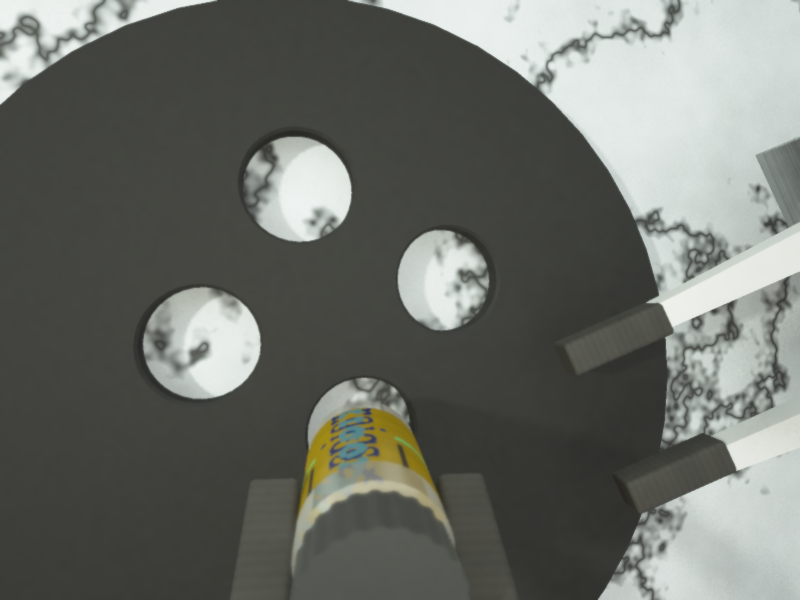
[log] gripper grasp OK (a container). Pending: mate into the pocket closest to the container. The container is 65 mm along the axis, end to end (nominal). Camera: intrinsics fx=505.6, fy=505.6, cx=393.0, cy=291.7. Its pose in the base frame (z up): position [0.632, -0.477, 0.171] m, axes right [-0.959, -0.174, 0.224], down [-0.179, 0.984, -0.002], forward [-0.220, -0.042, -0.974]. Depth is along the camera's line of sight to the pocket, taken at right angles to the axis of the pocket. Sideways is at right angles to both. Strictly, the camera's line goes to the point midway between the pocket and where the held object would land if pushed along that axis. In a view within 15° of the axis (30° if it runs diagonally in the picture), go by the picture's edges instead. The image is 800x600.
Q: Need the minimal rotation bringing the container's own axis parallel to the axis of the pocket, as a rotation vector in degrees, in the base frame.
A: [6, -6, 0]
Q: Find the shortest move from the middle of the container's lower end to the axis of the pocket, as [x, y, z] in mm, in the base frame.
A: [-3.1, -0.6, 0.0]
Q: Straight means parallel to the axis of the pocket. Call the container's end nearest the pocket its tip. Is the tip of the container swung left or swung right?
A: It's swung right.
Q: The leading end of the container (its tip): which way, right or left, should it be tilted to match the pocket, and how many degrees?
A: Left, 8.3°
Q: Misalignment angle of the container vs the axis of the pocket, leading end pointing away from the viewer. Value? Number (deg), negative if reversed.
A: -0.5
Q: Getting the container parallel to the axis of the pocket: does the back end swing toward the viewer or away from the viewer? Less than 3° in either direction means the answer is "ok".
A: ok
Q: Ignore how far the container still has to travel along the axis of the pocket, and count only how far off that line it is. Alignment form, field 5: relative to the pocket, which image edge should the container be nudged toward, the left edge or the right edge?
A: Right edge
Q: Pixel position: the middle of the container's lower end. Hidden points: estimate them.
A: (362, 451)
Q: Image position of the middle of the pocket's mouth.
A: (362, 432)
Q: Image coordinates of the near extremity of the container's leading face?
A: (340, 412)
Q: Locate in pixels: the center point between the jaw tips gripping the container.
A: (368, 491)
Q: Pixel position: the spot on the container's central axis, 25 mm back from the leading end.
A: (367, 493)
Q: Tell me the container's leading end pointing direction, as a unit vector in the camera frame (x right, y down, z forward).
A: [-0.10, -0.08, 0.99]
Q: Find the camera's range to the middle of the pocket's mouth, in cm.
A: 16.6 cm
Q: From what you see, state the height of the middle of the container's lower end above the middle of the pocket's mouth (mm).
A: 18.2
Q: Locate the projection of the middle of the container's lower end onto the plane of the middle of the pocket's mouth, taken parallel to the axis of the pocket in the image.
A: (353, 433)
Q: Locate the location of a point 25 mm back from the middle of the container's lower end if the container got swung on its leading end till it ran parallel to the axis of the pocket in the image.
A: (380, 484)
